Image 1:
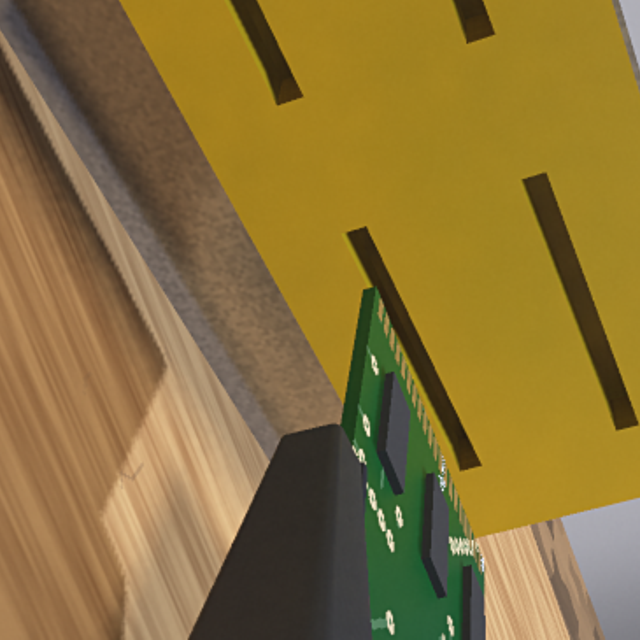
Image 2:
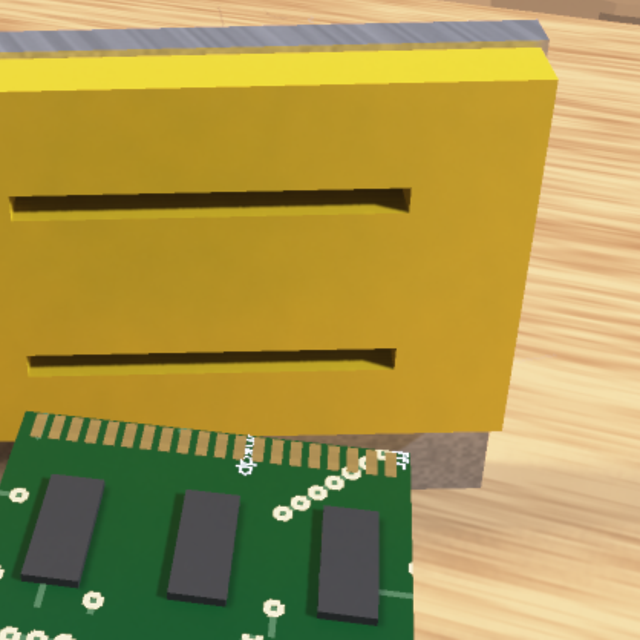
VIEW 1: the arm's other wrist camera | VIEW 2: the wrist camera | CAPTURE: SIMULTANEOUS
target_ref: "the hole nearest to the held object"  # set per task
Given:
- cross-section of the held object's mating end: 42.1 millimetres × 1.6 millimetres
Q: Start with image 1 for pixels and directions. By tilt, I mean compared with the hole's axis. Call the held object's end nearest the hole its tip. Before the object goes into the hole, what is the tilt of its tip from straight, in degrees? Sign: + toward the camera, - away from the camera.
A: -8°
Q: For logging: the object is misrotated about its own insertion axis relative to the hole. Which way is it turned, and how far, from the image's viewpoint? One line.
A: clockwise 2 degrees
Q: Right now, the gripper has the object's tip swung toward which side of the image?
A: Right
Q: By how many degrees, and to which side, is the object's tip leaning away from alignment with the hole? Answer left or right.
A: 2 degrees, right
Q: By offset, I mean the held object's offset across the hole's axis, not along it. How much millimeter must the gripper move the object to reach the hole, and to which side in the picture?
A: 1.3 mm to the left
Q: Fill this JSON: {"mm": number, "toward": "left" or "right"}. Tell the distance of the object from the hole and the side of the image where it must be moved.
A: {"mm": 1.3, "toward": "left"}
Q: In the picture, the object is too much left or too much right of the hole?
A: Too much right
